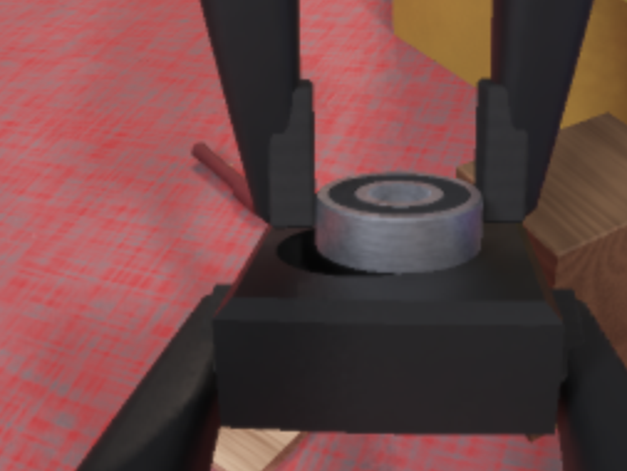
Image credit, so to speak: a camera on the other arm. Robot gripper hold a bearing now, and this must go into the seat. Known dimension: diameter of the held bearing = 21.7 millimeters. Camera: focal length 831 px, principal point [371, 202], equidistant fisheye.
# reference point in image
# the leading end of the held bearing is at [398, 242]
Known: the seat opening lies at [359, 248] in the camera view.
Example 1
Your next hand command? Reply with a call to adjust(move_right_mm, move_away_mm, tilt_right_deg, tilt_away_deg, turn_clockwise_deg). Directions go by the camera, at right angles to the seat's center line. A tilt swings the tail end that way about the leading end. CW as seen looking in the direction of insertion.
adjust(-5.2, -0.7, 0, 2, 0)
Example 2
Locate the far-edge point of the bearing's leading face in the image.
[397, 216]
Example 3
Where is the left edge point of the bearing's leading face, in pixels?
[316, 242]
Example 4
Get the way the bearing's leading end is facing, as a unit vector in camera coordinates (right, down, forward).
[0.00, 0.95, 0.30]
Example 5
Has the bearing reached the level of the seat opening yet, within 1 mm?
yes
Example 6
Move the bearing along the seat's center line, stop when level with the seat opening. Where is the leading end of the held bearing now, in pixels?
[398, 246]
